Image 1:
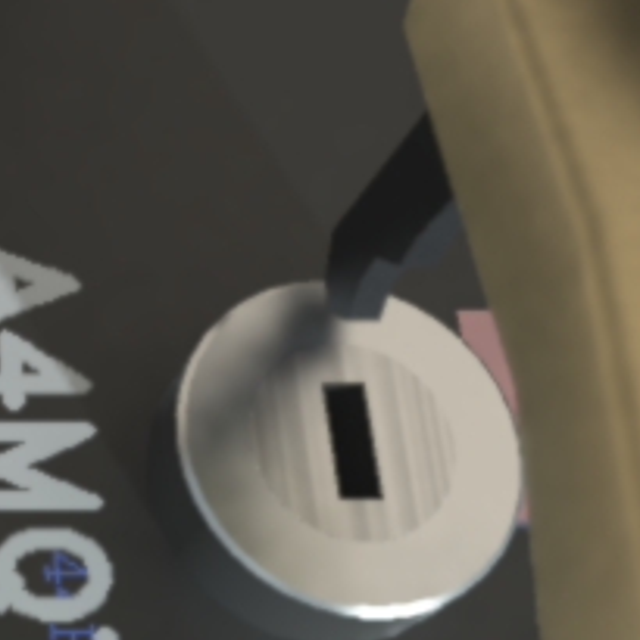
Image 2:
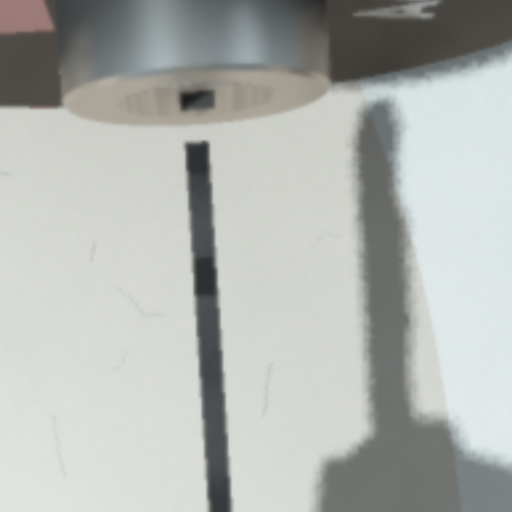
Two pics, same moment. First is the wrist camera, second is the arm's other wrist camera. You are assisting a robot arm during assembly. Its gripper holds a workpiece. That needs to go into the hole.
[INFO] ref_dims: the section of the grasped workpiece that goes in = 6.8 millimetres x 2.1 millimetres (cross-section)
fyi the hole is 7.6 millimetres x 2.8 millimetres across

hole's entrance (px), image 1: (351, 440)
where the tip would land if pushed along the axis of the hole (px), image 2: (195, 121)
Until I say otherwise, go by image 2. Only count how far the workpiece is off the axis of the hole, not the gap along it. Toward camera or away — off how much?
8.9 mm away from the camera.
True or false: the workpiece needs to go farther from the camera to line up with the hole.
False
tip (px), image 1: (342, 297)
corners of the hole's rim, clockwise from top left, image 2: (178, 91), (214, 89), (214, 108), (180, 110)
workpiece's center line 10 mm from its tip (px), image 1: (391, 240)
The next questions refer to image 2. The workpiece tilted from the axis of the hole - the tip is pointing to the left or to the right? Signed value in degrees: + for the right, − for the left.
0
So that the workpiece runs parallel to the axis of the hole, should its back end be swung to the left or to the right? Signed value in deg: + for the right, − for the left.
0
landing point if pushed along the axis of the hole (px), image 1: (334, 306)
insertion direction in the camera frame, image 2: [-0.06, -1.00, -0.07]
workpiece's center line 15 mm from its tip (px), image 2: (208, 319)
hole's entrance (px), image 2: (196, 100)
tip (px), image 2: (196, 143)
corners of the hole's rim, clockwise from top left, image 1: (320, 382), (364, 382), (383, 500), (338, 500)
